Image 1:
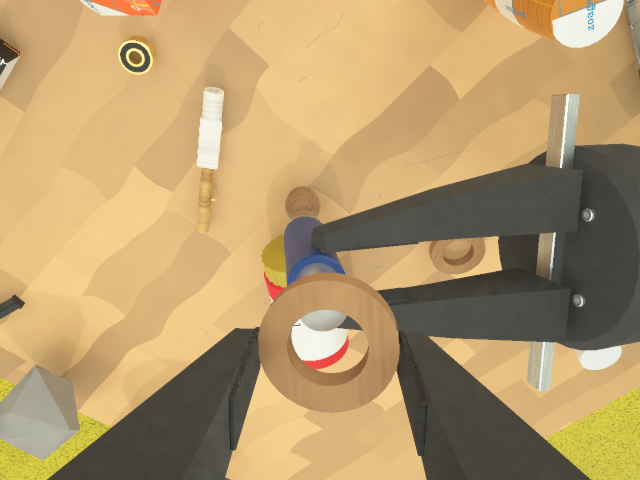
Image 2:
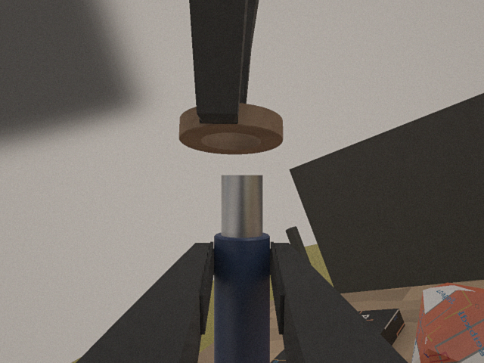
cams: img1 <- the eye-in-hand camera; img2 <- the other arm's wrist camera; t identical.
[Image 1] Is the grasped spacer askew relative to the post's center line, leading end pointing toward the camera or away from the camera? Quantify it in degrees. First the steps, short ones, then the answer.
Leading end at (330, 337)
10 mm back along its center line: (326, 353)
If it were straight, that would be at (334, 353)
The difference has a component of 2.0 px toward the camera
At about 3.6 px/mm, that's 2.0 / 3.6 = 0.6 mm
Its back end leans asin(0.6 / 10) = 3° that way, so its leading end points away from the camera
Answer: Away, 3°
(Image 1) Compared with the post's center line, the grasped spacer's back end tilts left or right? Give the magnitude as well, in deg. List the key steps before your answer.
Leading end at (330, 337)
10 mm back along its center line: (326, 353)
If it were straight, that would be at (334, 353)
The difference has a component of 7.4 px left
At about 3.94 px/mm, that's 7.4 / 3.94 = 1.9 mm
Its back end leans asin(1.9 / 10) = 11° that way, so its leading end points right
Answer: Left, 11°
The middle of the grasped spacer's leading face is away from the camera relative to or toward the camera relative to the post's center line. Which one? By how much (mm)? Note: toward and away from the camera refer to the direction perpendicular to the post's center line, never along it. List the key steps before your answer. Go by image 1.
Image 1: leading end at (330, 337), post at (323, 307)
Image 2: leading end at (231, 141), post at (242, 175)
Let g be the gap along the axis, d the offset away from image 1's camera, and s the offset to the right in image 1
s ≈ -0.1 mm
In image 1 it looks 8.1 mm out along the axis: 0.37 g + 0.93 d = 8.1
In image 2 it looks 11.9 mm out along the axis: 1.0 g = 11.9
Solving: g = 11.9 mm, d = 4.0 mm
Answer: Away, 4.0 mm
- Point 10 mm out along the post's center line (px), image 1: (326, 321)
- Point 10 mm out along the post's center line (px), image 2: (242, 147)
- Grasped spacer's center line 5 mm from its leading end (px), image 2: (231, 128)
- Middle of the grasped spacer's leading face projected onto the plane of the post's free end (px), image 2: (231, 175)
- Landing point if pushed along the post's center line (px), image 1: (325, 320)
